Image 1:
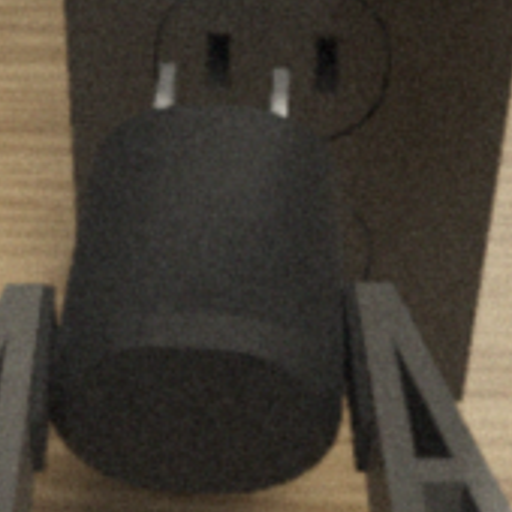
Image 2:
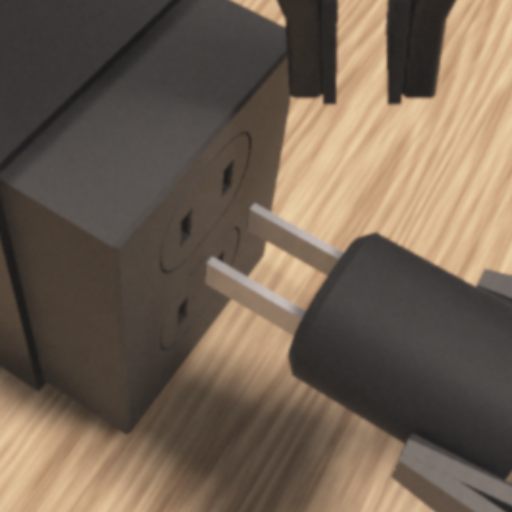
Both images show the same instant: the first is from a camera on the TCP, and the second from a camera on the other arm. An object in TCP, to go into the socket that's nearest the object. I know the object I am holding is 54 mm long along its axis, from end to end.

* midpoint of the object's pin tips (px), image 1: (224, 89)
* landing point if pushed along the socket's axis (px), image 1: (227, 54)
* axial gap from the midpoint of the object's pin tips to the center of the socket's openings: 7.6 mm
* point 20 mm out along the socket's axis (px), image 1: (266, 162)

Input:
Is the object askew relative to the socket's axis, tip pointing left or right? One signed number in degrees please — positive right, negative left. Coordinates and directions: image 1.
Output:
0
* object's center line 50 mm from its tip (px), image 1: (195, 390)
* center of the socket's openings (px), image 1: (271, 64)
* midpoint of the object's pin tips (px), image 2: (228, 241)
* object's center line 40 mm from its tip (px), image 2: (447, 368)
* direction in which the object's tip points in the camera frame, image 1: [0.07, -0.64, 0.76]

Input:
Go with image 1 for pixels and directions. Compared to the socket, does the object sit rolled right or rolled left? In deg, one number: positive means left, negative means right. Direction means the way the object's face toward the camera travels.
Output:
0

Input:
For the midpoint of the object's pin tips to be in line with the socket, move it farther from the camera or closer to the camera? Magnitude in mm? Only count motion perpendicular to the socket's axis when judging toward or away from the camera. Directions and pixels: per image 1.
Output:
farther, 1.0 mm

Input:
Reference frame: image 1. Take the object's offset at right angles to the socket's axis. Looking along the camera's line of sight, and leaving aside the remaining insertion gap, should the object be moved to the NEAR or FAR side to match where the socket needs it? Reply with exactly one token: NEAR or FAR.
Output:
FAR
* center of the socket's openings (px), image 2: (207, 202)
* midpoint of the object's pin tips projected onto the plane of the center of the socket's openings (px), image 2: (190, 219)

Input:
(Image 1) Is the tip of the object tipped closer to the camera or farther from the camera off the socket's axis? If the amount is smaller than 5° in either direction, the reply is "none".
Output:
none

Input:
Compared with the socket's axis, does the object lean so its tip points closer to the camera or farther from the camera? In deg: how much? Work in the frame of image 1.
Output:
0°
